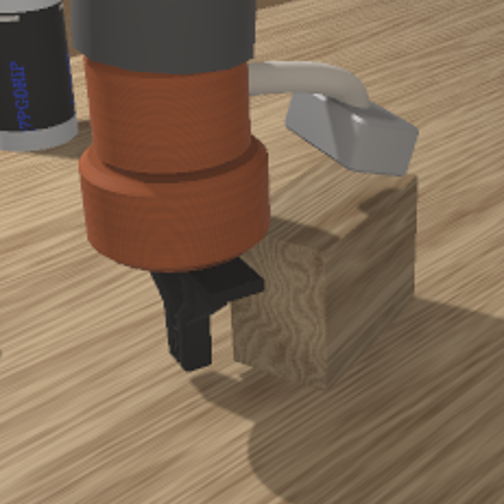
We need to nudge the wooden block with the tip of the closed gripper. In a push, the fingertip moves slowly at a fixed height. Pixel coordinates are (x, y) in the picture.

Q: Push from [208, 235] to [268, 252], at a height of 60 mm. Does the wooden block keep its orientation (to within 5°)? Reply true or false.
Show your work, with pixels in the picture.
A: In the picture, it goes mostly right.
The center of mass is at [327, 266]. Projected to the push's height, it's at [327, 226].
The push's line passes below the center of mass.
Pushing right, below the center of mass, turns it counterclockwise.
Answer: false
